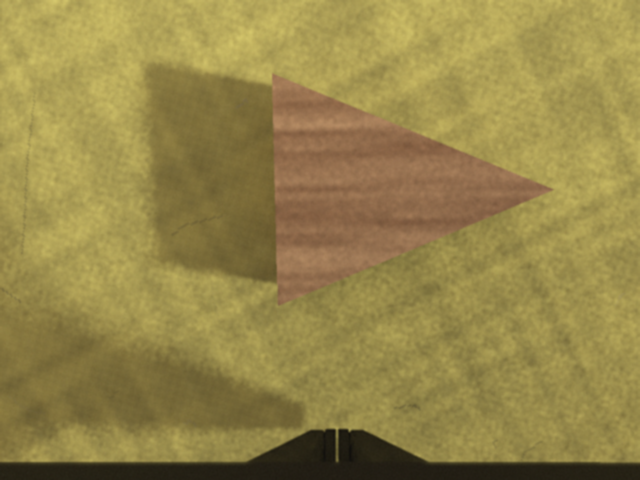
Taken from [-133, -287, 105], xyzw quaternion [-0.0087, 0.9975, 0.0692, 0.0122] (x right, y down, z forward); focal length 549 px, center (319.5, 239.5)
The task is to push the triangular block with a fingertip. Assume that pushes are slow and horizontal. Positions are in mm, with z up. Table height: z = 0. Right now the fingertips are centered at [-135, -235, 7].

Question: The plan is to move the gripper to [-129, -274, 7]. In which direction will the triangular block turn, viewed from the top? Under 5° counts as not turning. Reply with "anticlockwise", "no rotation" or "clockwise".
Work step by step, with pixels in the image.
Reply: The push goes from [337, 441] to [309, 236].
In the image, it goes mostly up.
The center of mass is at [364, 189].
The push's line passes left of the center of mass.
Pushing up, left of the center of mass, turns it clockwise.
Answer: clockwise

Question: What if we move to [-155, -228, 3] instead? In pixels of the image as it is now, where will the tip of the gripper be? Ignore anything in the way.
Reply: [437, 467]

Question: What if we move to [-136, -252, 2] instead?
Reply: [345, 344]
